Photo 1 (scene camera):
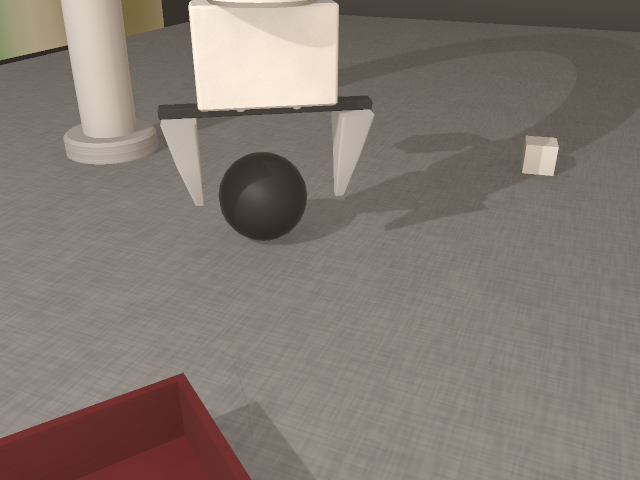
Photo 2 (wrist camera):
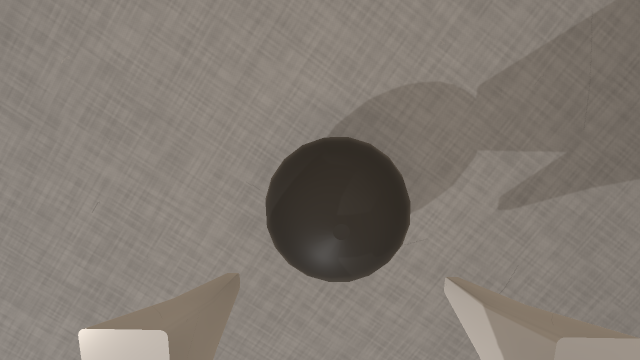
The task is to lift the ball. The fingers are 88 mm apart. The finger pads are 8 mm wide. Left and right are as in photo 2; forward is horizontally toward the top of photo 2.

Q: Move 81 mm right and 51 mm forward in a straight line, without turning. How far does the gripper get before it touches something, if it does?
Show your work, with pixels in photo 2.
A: Path of the gripper's tip: (342, 282) to (545, 163)
Height above the table: 42 mm to 42 mm
After 21 mm, a finger hits the ball at (279, 250).
Answer: About 21 mm
